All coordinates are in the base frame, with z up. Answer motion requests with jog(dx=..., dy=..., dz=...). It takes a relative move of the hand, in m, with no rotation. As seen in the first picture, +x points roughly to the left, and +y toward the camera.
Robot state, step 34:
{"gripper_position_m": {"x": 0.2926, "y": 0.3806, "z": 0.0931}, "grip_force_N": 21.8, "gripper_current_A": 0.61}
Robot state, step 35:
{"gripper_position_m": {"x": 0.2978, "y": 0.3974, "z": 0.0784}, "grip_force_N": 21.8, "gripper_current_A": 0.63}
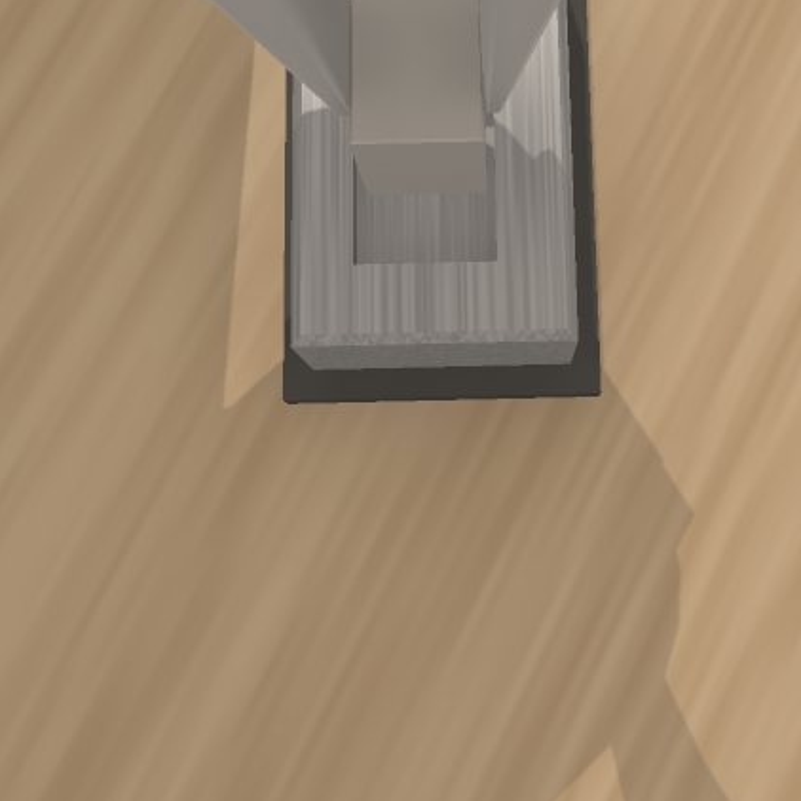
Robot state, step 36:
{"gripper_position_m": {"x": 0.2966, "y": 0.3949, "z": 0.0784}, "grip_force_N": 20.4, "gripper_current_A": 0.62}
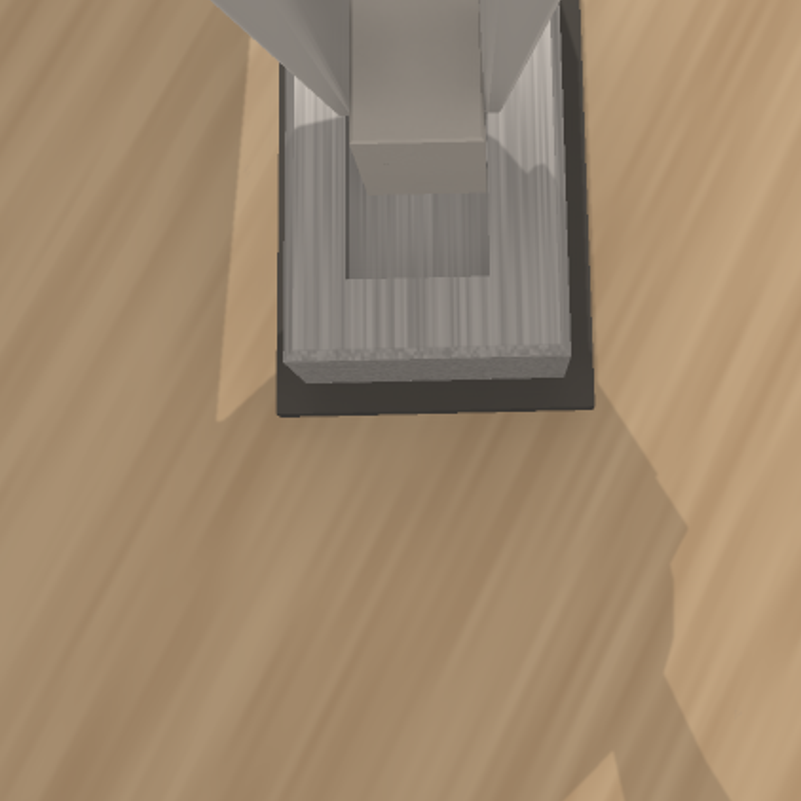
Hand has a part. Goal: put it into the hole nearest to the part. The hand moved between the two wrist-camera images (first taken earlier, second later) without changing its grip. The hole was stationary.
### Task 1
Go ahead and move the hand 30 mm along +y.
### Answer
jog(dx=0.0000, dy=0.0300, dz=0.0000)
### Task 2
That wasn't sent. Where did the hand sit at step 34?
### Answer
{"x": 0.2926, "y": 0.3806, "z": 0.0931}
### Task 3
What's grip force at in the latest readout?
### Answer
20.4 N
